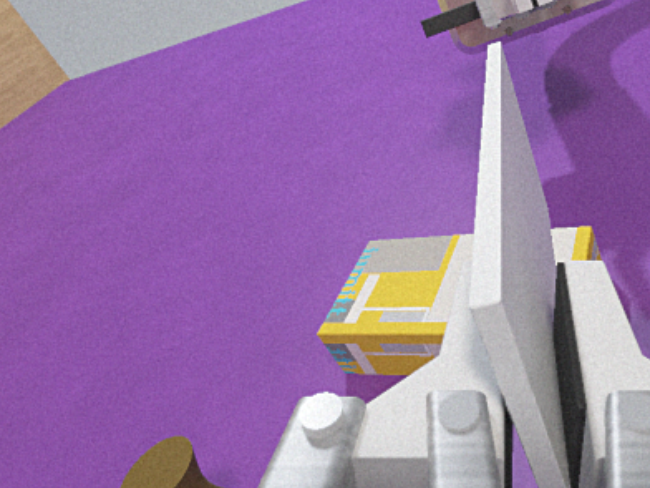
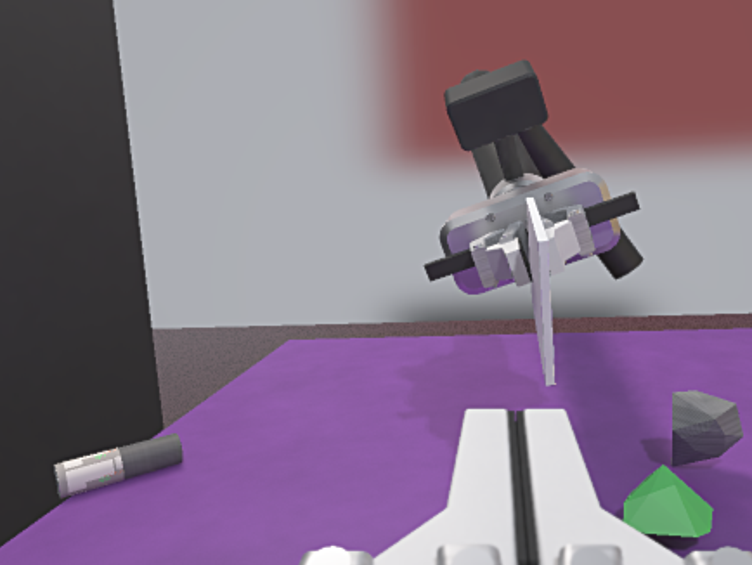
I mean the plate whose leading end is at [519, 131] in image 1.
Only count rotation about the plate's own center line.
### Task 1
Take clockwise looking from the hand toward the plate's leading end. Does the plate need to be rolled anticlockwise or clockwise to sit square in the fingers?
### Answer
Clockwise

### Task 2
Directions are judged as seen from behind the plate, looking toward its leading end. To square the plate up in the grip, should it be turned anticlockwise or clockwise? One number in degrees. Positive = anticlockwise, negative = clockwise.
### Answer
-16

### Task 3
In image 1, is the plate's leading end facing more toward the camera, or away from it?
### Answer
Away

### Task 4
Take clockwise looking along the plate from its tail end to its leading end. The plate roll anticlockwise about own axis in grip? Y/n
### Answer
Yes

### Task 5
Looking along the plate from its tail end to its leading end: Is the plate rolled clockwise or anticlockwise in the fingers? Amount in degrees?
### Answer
Anticlockwise, 16°
